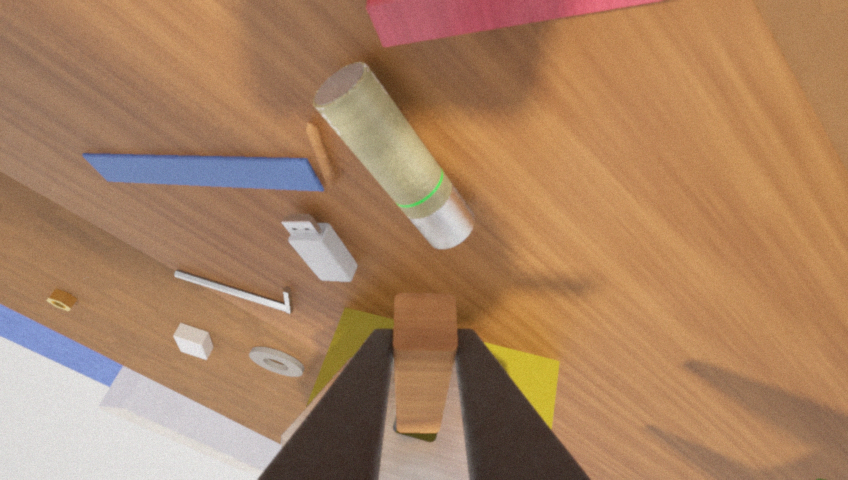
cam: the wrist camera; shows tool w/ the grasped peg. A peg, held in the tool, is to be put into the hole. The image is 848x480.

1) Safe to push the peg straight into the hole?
Not yet. Turn the peg 15° clockwise, as seen from its tail end. Then push it straight in.
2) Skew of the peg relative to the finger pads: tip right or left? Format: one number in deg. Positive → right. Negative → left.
-2
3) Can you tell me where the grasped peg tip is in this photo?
[418, 410]
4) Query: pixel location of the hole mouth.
[418, 415]
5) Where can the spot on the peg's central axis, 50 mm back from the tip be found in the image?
[422, 364]
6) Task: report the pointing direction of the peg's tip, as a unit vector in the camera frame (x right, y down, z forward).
[-0.03, 0.58, 0.82]
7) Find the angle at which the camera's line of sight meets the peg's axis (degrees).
16°
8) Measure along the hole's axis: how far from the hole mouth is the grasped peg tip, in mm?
7.5 mm
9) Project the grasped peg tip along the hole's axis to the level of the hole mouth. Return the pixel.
[418, 415]
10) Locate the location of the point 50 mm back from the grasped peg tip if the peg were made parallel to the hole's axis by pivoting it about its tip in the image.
[420, 364]
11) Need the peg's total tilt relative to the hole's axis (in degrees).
0°
